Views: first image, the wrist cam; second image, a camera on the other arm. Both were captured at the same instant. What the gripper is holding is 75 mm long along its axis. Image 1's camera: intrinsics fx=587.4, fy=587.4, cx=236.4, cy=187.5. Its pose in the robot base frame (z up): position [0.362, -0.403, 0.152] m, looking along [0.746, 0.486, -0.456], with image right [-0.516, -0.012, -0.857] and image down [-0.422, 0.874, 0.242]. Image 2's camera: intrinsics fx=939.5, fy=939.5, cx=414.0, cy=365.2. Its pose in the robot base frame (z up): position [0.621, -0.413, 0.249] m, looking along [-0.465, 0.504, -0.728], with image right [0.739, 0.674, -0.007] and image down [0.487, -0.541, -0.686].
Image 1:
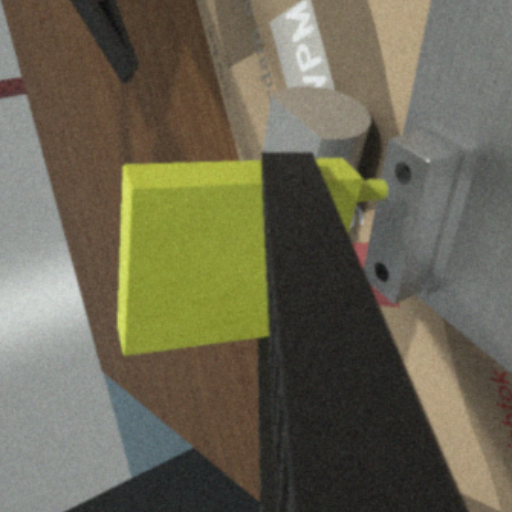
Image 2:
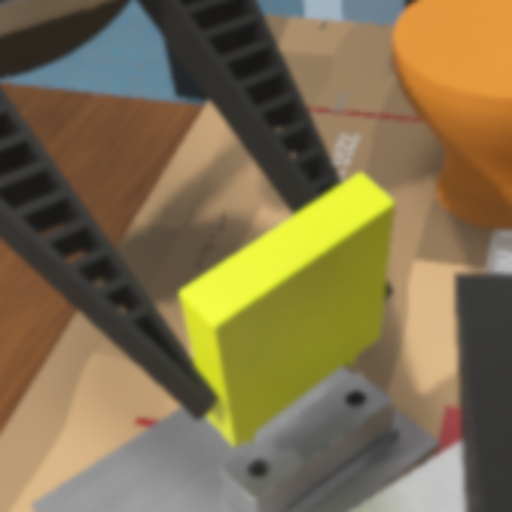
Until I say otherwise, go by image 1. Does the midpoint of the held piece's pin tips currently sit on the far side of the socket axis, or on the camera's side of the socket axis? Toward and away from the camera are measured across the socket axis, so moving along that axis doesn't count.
Camera's side

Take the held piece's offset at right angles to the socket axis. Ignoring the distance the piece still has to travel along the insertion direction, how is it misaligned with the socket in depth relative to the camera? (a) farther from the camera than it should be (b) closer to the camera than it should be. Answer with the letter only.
b

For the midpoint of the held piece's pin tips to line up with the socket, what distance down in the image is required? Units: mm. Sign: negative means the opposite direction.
-3

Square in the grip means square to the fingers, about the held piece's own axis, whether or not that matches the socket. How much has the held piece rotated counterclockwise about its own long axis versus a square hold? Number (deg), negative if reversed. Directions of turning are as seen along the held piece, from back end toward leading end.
1

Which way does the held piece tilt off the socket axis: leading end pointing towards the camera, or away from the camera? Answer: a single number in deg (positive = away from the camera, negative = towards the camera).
-6

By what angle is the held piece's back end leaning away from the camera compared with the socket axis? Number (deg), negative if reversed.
6

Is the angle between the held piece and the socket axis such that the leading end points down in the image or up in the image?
Down

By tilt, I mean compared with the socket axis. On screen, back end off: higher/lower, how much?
Higher, 14°
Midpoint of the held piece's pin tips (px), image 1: (367, 244)
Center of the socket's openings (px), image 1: (391, 225)
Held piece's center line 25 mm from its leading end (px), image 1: (293, 250)
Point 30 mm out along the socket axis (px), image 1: (318, 252)
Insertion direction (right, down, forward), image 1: [0.86, -0.24, 0.46]
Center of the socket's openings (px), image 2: (308, 432)
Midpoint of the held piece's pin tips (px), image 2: (297, 396)
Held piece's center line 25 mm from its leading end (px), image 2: (295, 354)
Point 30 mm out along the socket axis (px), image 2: (299, 365)
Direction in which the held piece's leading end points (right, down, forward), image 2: [-0.09, 0.49, 0.86]
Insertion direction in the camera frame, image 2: [0.01, 0.69, 0.73]
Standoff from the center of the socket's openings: 13 mm
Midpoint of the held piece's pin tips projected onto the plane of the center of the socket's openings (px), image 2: (301, 425)
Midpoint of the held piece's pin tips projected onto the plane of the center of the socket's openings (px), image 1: (399, 232)

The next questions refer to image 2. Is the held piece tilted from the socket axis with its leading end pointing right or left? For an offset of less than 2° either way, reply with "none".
Left

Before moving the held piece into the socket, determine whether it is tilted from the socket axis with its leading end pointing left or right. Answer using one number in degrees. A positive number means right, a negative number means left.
-3

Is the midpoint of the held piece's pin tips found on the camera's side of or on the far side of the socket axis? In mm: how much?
3 mm to the far side

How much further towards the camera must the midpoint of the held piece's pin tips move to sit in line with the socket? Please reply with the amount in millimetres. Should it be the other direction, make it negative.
3
